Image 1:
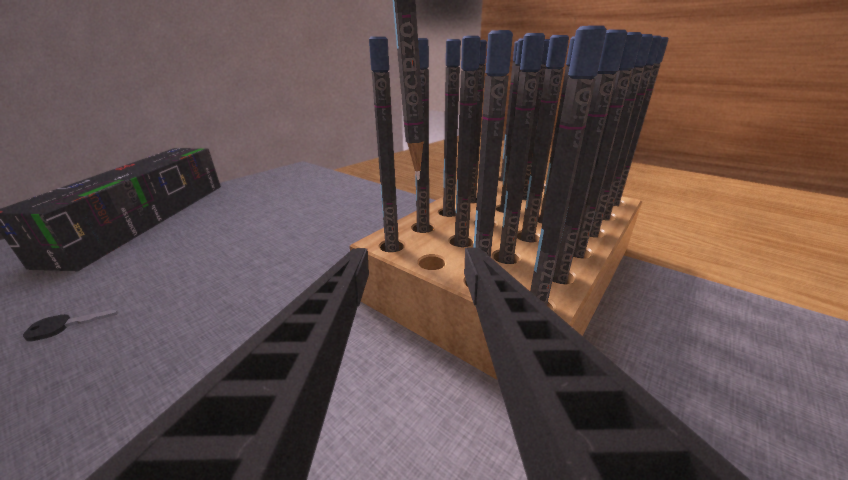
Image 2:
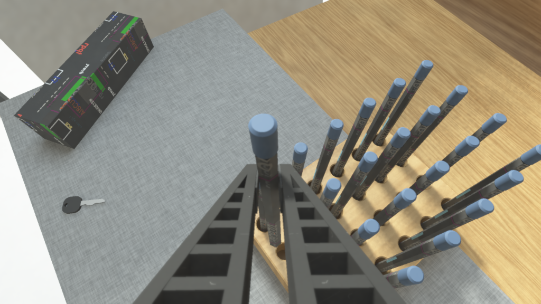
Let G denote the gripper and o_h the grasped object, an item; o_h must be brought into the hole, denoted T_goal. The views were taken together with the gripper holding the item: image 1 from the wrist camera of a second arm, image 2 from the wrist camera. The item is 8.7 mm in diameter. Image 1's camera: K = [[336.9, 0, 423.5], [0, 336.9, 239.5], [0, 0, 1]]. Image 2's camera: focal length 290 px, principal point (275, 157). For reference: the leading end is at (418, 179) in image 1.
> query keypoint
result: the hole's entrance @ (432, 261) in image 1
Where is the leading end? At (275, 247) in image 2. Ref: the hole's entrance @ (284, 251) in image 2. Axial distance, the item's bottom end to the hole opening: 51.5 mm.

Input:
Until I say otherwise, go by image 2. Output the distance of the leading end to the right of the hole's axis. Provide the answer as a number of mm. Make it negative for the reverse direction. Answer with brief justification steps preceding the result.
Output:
Leading end at (275, 247), hole at (284, 251)
Gap along the axis ≈ 51.5 mm
Pushed straight in, it lands at (274, 259)
Its miss has a component of 9.7 px to the left
Scale that way ≈ 1.13 px/mm
Offset = 9.7 / 1.13 = 8.6 mm
Answer: -8.6

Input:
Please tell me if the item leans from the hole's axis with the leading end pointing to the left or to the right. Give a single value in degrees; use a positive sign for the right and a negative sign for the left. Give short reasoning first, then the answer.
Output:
Leading end at (275, 247)
50 mm back along its center line: (273, 225)
If it were straight, that would be at (277, 230)
The difference has a component of 3.9 px to the left
At about 1.74 px/mm, that's 3.9 / 1.74 = 2.2 mm
Its rear end leans asin(2.2 / 50) = 3° that way, so its leading end points to the right
Answer: 3

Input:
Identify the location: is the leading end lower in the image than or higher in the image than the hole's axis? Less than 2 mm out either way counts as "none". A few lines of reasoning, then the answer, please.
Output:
Leading end at (275, 247), hole at (284, 251)
Gap along the axis ≈ 51.5 mm
Pushed straight in, it lands at (274, 259)
Its miss has a component of 7.7 px toward the bottom of the picture
Scale that way ≈ 1.18 px/mm
Offset = 7.7 / 1.18 = 6.5 mm
Answer: Lower

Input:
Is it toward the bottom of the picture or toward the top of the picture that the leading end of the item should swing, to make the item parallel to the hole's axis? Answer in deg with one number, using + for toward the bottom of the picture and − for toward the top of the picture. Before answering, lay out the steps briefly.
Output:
Leading end at (275, 247)
50 mm back along its center line: (273, 225)
If it were straight, that would be at (277, 230)
The difference has a component of 5.0 px toward the top of the picture
At about 1.74 px/mm, that's 5.0 / 1.74 = 2.9 mm
Its rear end leans asin(2.9 / 50) = 3° that way, so its leading end points toward the bottom of the picture
Answer: -3
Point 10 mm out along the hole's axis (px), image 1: (432, 246)
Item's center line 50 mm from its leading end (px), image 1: (408, 59)
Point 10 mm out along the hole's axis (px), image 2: (285, 249)
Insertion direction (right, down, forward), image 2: [-0.02, 0.47, 0.88]
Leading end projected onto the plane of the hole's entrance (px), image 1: (420, 270)

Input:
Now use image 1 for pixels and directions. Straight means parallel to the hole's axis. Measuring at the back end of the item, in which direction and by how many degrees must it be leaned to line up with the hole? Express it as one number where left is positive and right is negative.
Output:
-3°

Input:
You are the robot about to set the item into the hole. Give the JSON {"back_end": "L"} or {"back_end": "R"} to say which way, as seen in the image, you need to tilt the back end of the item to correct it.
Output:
{"back_end": "R"}

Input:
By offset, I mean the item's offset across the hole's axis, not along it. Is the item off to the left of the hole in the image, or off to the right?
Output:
It's off to the left.

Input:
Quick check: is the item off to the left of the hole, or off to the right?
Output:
It's off to the left.
